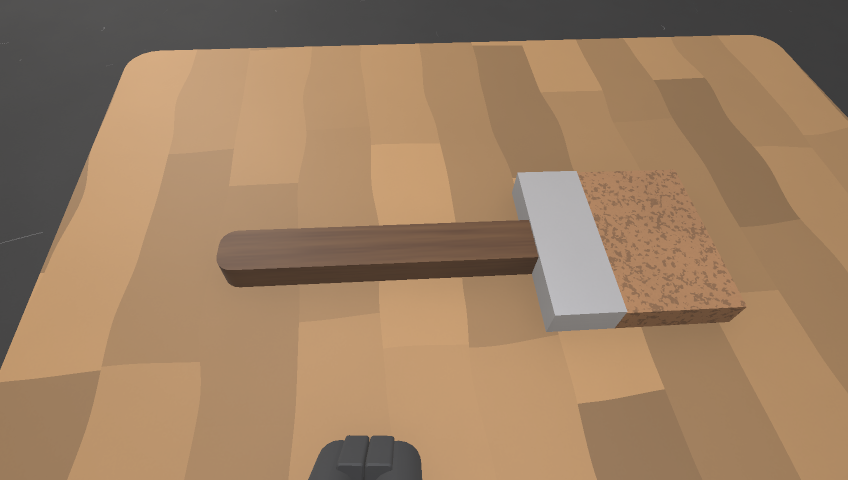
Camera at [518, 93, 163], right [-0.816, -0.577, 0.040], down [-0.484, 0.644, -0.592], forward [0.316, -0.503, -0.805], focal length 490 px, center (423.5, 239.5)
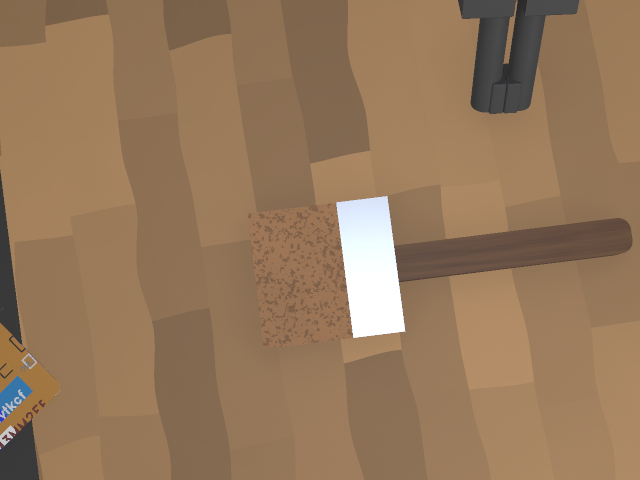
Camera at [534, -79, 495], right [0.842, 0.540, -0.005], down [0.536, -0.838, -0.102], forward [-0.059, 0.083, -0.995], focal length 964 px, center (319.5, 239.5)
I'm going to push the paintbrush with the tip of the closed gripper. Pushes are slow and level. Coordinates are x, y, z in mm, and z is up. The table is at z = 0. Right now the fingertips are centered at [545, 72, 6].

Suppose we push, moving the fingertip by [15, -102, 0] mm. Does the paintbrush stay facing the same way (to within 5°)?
No.

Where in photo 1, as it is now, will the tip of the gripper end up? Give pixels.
[497, 224]

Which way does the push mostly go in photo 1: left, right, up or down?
up

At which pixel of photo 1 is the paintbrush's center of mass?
[537, 246]

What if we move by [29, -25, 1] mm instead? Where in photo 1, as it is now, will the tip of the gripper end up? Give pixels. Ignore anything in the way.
[349, 346]
